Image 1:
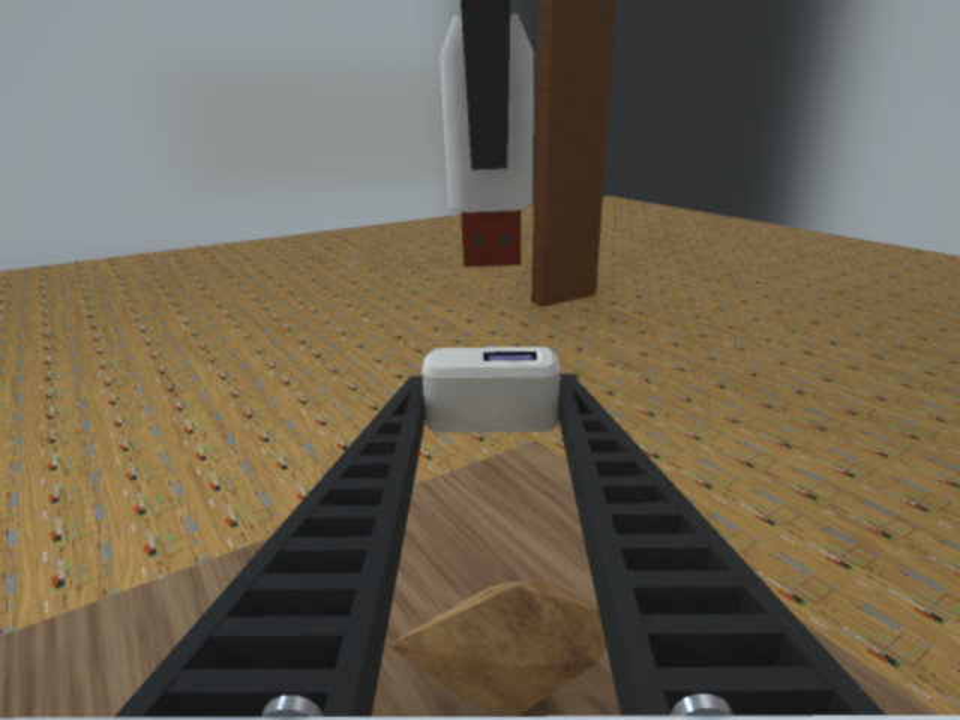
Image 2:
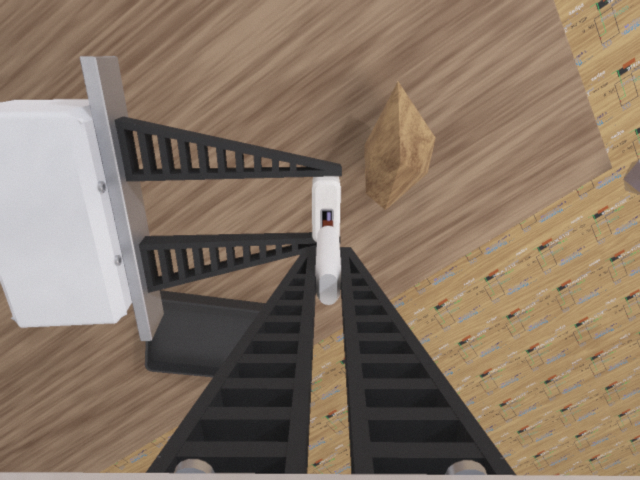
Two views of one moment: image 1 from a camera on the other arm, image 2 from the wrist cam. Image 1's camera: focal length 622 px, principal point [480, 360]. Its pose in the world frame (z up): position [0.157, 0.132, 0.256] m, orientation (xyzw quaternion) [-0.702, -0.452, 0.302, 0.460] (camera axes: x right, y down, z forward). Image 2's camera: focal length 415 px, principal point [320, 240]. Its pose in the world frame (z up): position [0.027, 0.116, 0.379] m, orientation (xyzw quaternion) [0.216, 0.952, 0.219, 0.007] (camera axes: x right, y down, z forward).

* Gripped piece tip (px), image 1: [492, 263]
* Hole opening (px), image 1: [510, 356]
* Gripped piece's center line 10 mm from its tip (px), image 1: [490, 216]
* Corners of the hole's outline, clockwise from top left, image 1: [483, 351], [536, 351], [538, 360], [483, 361]
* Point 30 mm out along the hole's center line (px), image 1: [510, 225]
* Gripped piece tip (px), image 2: [328, 233]
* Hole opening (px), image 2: [326, 222]
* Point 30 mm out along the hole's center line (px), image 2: [327, 250]
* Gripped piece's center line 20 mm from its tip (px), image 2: [328, 254]
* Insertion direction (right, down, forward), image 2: [0.00, -0.41, 0.91]
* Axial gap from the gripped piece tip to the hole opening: 22.0 mm
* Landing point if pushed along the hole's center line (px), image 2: [327, 214]
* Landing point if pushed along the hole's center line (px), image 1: [493, 356]

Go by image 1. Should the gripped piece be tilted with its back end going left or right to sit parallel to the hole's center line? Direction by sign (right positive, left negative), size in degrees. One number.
1

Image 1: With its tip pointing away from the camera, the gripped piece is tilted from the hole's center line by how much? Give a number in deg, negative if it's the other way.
1

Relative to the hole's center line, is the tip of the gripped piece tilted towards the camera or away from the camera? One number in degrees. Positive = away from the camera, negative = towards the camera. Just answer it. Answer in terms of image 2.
1
